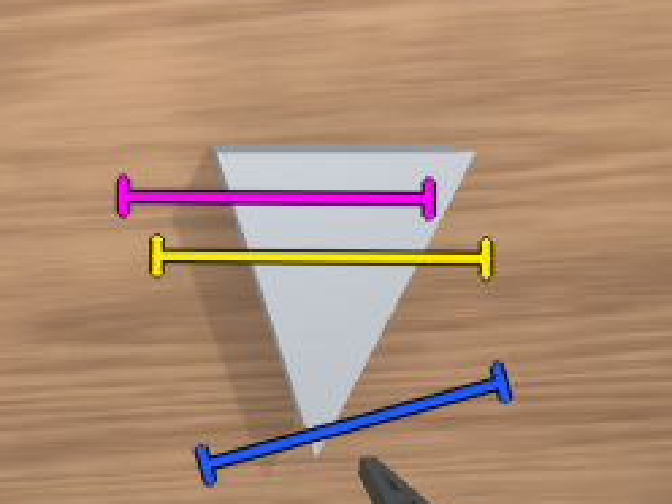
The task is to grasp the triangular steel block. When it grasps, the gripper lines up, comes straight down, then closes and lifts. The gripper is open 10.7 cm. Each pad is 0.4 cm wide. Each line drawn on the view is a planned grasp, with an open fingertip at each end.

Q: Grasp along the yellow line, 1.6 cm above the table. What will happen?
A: It's held firmly, and lifts cleanly.
